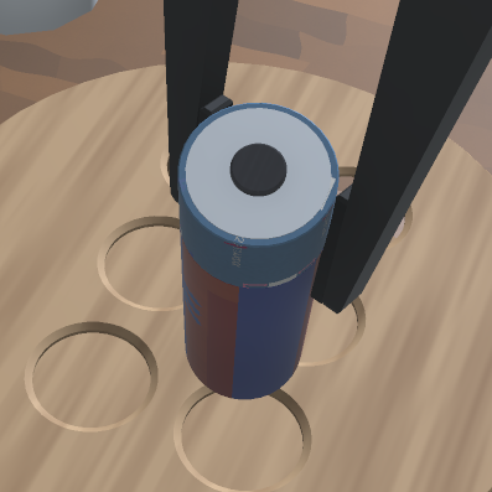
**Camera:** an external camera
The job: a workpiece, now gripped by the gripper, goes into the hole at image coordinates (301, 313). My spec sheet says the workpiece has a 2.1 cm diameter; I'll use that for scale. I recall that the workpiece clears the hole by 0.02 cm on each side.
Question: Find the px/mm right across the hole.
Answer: 5.3
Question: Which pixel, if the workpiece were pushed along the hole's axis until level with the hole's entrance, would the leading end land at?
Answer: (241, 361)
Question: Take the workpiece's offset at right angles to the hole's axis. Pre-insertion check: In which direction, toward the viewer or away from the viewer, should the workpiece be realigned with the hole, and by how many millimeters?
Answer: Away from the viewer, 13.1 mm
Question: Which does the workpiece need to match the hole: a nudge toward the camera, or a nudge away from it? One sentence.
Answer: It needs a nudge away from the camera.
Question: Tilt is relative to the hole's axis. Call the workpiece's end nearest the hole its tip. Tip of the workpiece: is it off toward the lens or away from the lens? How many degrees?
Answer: Away from the lens, 18°
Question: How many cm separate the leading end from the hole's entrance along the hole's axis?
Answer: 0.55 cm
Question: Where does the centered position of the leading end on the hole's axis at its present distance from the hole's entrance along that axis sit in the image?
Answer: (304, 295)
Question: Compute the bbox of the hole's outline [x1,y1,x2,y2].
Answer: [244, 270, 358, 359]
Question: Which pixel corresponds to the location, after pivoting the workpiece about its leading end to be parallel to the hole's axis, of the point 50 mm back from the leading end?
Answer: (266, 146)
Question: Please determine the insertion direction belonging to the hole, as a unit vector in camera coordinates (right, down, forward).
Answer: [-0.02, 0.65, 0.76]
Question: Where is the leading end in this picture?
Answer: (243, 343)
